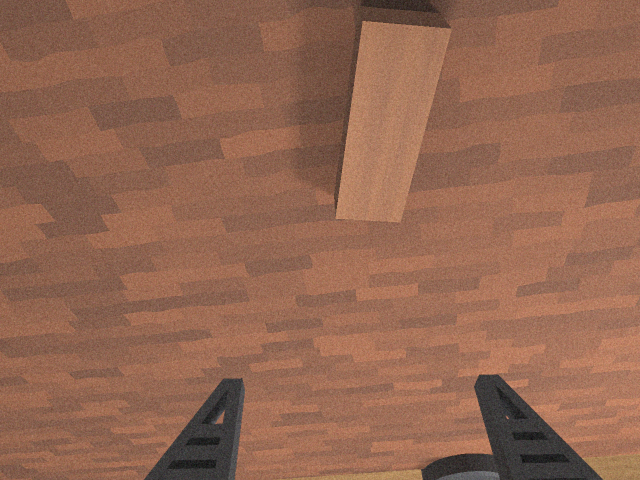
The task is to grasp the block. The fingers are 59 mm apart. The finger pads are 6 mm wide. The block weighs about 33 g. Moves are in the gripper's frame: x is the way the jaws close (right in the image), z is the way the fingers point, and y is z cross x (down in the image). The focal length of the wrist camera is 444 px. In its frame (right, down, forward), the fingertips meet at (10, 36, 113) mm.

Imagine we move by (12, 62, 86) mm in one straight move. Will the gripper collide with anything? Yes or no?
No

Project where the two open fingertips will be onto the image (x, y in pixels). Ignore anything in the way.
(304, 290) and (424, 288)

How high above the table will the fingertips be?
41 mm

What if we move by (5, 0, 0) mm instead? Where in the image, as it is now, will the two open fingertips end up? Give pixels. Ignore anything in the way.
(262, 384) and (494, 380)

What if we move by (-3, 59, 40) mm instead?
(266, 370) and (410, 368)
